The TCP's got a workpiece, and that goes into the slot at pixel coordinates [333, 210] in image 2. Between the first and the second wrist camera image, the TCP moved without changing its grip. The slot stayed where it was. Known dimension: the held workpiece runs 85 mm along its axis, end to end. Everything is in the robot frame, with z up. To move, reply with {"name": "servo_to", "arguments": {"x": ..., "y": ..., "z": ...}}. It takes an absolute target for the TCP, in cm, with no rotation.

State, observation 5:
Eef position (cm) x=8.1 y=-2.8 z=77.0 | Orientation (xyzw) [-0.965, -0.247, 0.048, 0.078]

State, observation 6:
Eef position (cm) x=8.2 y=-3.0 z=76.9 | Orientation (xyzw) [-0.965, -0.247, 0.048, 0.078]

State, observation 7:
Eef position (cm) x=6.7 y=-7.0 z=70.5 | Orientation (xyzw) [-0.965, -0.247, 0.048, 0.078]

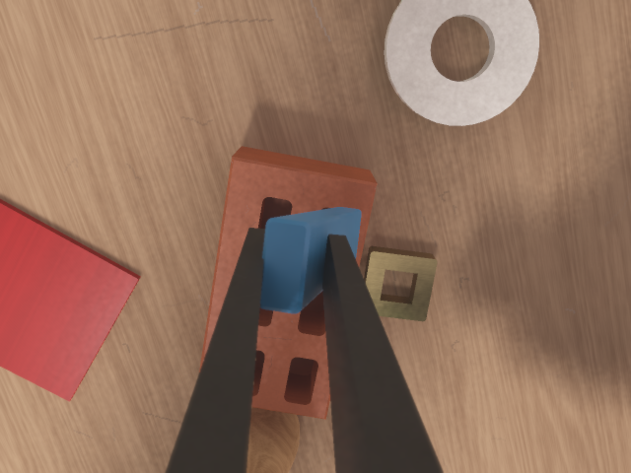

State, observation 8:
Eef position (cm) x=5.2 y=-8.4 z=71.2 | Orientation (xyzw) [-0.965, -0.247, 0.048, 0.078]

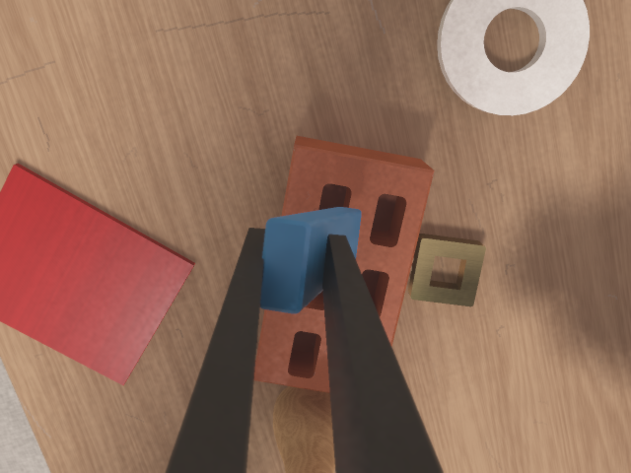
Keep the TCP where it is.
{"name": "servo_to", "arguments": {"x": 5.2, "y": -8.4, "z": 71.2}}
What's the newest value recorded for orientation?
[-0.965, -0.247, 0.048, 0.078]
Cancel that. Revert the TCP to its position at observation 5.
{"name": "servo_to", "arguments": {"x": 8.1, "y": -2.8, "z": 77.0}}
